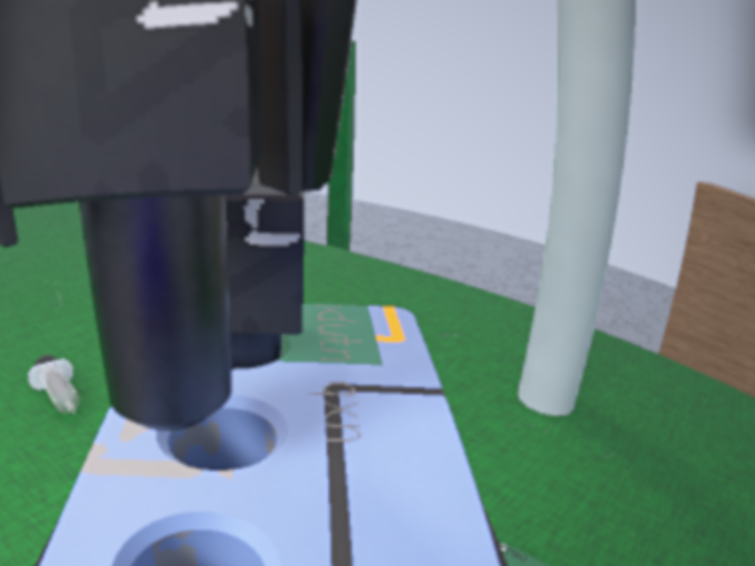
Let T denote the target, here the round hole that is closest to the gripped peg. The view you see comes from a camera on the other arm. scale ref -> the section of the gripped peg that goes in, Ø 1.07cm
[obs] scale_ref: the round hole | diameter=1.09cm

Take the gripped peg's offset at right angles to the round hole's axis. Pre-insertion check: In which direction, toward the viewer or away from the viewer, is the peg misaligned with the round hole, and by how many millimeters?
Toward the viewer, 3.9 mm

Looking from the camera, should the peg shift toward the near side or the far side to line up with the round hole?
Far side

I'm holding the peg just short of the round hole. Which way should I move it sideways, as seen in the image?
Right.
